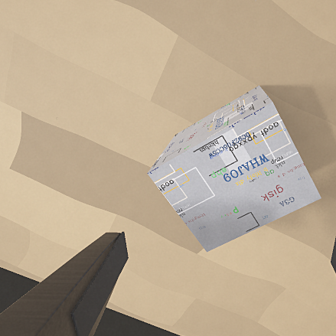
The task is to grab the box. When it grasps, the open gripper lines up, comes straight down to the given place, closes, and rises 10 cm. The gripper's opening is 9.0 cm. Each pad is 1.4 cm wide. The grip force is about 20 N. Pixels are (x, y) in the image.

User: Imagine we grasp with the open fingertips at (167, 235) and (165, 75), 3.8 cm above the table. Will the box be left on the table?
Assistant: Yes
